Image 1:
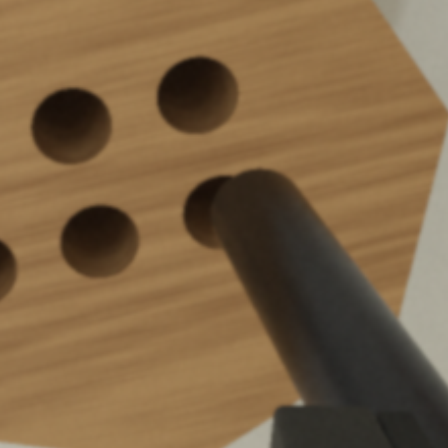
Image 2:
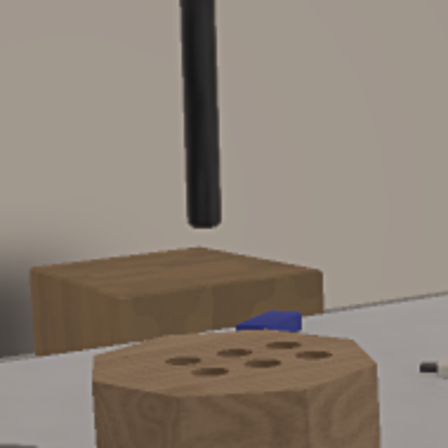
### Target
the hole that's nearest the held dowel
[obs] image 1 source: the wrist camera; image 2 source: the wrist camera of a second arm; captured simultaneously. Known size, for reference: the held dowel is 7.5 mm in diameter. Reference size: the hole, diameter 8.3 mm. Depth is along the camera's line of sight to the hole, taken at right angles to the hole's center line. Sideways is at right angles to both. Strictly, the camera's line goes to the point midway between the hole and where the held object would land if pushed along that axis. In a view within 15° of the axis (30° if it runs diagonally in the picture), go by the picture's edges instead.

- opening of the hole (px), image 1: (197, 95)
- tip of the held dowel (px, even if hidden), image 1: (255, 210)
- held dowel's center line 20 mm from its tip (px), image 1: (314, 303)
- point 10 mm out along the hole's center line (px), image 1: (215, 126)
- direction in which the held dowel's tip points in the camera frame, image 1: [0.03, -0.24, 0.97]
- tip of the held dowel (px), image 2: (204, 226)
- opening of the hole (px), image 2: (209, 371)
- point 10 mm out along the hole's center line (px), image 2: (206, 326)
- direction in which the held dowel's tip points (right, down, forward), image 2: [0.05, 0.99, 0.14]
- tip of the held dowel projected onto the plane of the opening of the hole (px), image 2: (213, 371)
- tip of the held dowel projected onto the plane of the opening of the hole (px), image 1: (189, 96)
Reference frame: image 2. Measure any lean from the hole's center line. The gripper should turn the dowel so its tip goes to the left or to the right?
So the tip goes to the right.
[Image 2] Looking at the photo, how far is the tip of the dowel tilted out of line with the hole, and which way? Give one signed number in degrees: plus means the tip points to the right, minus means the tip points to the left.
-1.7°
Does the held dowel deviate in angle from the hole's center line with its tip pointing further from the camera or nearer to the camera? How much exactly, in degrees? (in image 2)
further, 2.8°
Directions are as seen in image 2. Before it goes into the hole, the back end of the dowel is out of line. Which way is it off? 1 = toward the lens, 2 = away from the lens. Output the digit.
1
